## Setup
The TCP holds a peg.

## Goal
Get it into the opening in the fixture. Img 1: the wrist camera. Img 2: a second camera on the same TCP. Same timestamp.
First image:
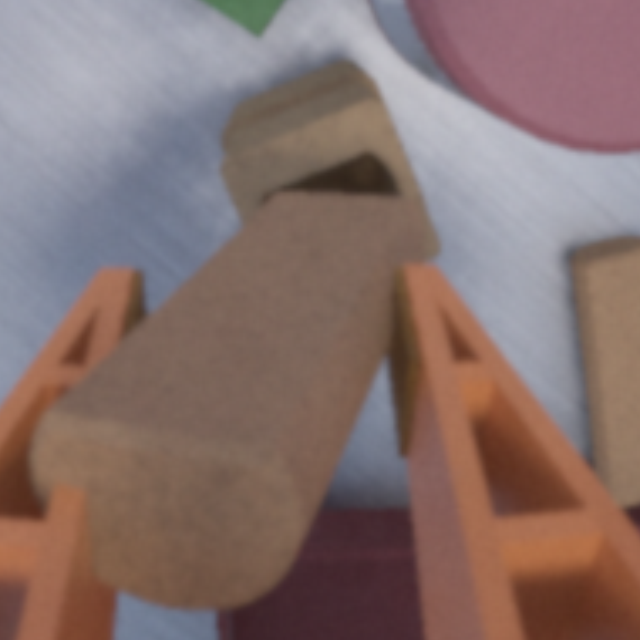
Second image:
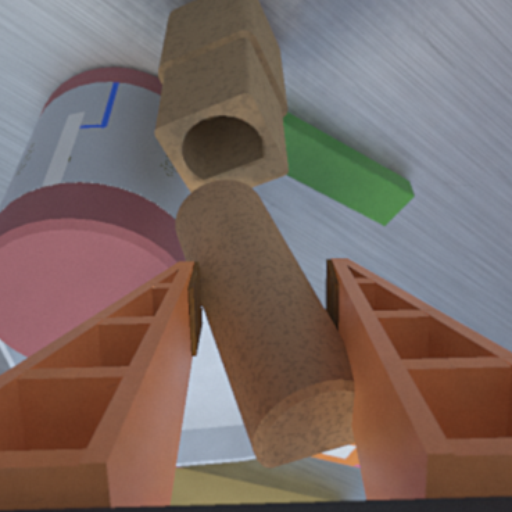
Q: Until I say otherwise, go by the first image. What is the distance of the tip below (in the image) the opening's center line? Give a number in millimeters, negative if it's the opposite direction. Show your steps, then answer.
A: Tip at (346, 237), opening at (331, 210)
Gap along the axis ≈ 24.5 mm
Pushed straight in, it lands at (336, 200)
Its miss has a component of 10.3 px up in the image
Scale that way ≈ 6.38 px/mm
Offset = 10.3 / 6.38 = 1.6 mm
So: -1.6
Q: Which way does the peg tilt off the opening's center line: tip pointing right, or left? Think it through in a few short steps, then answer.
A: Tip at (346, 237)
50 mm back along its center line: (218, 419)
If it were straight, that would be at (381, 378)
The difference has a component of 161.6 px left
At about 12.27 px/mm, that's 161.6 / 12.27 = 13.2 mm
Its rear end leans asin(13.2 / 50) = 15° that way, so its tip points right
So: Right
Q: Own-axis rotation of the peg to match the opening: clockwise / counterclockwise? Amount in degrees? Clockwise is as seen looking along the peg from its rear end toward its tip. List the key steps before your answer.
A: Across its tip, its midline runs from (275, 232) to (418, 240)
Matched to the opening, that would run from (281, 258) to (413, 213)
So it's rolled about 22° clockwise
So: Counterclockwise, 22 deg
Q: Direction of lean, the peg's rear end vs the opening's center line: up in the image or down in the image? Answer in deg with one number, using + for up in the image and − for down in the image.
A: -5
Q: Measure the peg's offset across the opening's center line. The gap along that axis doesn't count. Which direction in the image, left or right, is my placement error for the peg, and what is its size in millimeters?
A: Right, 0.8 mm
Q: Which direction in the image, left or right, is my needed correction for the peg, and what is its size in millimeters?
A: Left, 0.8 mm
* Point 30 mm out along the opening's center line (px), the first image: (342, 259)
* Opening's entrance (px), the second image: (223, 152)
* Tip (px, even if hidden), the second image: (219, 216)
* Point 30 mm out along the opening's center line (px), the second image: (221, 226)
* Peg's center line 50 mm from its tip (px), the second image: (289, 369)
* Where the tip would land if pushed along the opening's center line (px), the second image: (220, 157)
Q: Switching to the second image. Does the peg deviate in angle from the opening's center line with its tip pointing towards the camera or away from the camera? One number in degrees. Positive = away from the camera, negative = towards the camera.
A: 6
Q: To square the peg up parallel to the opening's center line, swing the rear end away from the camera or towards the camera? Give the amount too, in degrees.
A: Away, 6 deg
